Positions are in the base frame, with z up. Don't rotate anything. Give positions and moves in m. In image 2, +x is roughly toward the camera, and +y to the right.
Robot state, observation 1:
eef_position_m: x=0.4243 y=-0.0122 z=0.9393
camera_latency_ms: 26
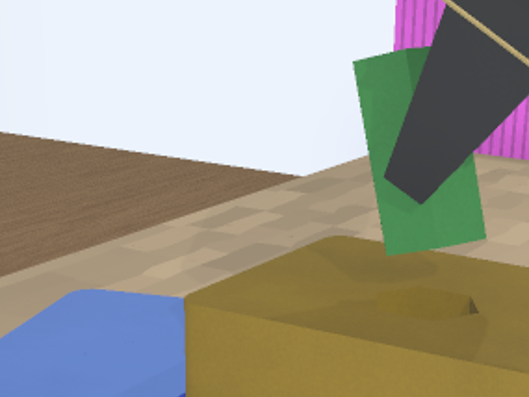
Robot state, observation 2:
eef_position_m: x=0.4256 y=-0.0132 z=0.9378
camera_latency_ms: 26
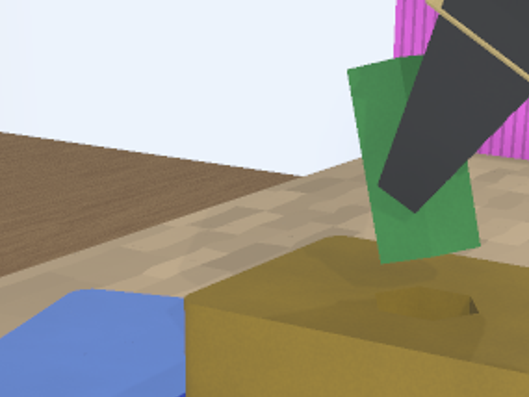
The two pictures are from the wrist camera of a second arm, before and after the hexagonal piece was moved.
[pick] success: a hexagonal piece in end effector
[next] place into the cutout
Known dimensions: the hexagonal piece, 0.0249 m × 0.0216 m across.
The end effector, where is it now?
x=0.4256 y=-0.0132 z=0.9378
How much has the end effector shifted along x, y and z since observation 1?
x=0.0013 y=-0.0010 z=-0.0015
